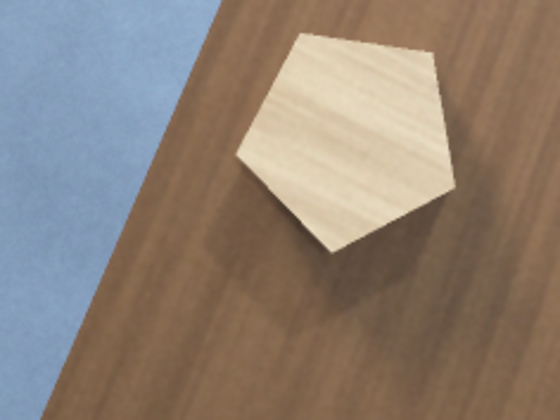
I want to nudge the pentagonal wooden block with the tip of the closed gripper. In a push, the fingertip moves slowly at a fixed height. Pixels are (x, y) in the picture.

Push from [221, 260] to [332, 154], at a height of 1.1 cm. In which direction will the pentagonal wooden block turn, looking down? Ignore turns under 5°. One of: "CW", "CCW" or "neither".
neither
